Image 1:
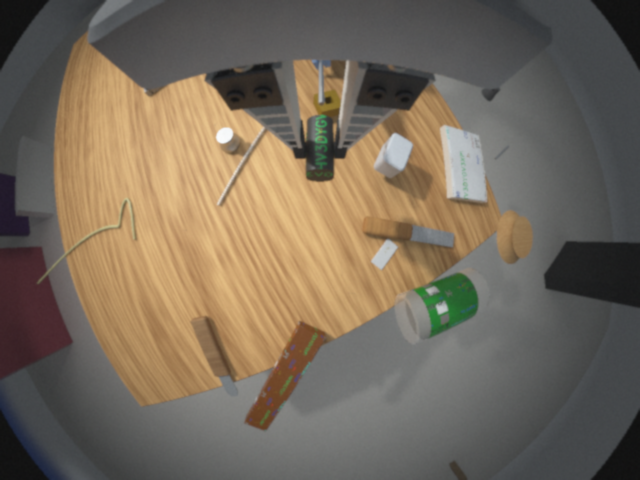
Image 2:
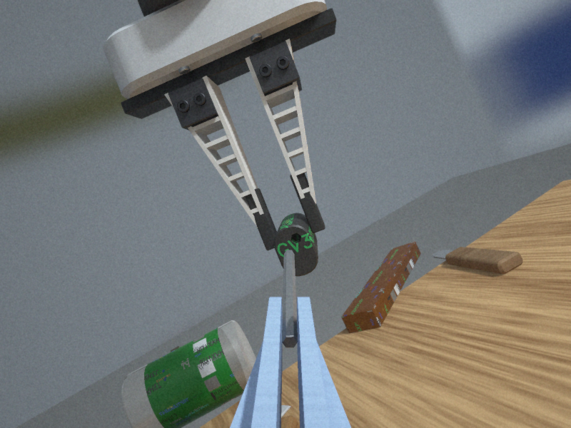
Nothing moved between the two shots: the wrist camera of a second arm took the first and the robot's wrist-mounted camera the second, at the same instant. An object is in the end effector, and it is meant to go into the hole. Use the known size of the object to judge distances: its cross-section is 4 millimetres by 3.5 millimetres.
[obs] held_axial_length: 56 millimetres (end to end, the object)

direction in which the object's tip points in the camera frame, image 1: [0.00, 0.98, -0.21]
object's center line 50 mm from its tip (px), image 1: (320, 63)

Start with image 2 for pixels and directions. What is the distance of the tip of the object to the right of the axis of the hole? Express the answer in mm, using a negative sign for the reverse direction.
-2.1

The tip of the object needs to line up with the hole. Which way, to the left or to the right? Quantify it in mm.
right, 2.1 mm
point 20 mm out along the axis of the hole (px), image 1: (316, 95)
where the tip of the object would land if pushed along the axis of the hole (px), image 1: (321, 121)

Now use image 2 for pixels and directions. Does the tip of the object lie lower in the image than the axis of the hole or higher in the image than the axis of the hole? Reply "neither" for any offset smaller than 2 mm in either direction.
lower

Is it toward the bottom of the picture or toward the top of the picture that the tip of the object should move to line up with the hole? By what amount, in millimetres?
up, 3.2 mm
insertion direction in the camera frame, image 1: [0.00, 1.00, -0.06]
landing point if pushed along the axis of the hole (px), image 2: (291, 245)
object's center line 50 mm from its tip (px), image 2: (289, 327)

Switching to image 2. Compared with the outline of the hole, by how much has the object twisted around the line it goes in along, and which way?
Clockwise, 22°.

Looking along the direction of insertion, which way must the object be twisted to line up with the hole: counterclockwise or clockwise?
counterclockwise
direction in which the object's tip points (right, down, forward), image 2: [0.01, -0.28, 0.96]

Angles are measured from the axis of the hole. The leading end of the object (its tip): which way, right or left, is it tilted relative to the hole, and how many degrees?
Left, 3°

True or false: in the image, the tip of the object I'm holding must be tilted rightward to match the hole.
True
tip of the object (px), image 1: (321, 103)

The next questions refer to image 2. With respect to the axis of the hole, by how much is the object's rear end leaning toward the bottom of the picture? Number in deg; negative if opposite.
8

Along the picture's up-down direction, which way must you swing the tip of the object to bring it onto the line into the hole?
Downward
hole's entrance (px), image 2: (296, 238)
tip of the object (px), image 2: (289, 253)
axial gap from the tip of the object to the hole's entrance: 14.2 mm
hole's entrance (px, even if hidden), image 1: (316, 119)
